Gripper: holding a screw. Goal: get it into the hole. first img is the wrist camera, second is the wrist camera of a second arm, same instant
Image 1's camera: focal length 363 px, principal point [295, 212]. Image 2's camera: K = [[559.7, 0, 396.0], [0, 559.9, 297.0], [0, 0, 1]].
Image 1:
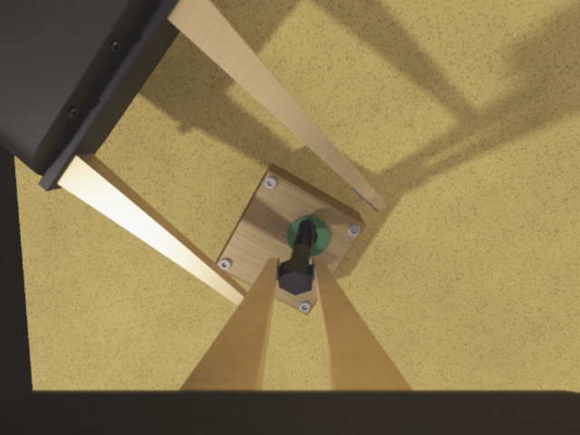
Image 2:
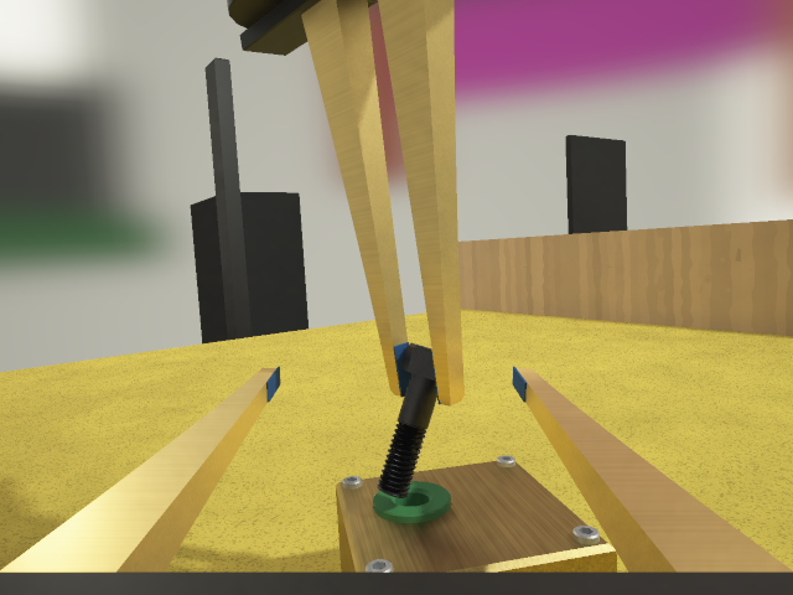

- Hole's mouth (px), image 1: [308, 237]
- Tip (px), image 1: [307, 225]
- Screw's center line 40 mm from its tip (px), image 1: [296, 276]
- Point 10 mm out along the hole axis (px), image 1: [308, 243]
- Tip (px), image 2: [391, 491]
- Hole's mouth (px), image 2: [411, 496]
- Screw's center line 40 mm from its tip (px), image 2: [430, 365]
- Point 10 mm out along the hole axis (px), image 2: [410, 466]
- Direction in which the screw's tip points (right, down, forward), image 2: [-0.30, 0.95, -0.05]
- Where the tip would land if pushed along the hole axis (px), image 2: [392, 506]
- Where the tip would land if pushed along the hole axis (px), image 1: [307, 223]

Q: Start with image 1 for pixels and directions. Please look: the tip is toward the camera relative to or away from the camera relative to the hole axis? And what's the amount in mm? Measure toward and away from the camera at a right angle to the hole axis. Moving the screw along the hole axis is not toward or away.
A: Toward, 8.4 mm

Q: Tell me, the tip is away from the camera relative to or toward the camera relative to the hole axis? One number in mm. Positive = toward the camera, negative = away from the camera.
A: 8.4

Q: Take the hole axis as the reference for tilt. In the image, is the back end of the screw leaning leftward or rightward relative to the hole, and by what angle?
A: Leftward, 8°

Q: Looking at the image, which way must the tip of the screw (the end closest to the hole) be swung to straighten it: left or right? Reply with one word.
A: left

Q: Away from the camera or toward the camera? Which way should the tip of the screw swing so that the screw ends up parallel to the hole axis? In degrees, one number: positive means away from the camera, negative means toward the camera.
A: 20

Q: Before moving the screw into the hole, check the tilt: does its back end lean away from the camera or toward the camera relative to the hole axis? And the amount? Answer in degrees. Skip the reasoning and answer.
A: Away, 20°
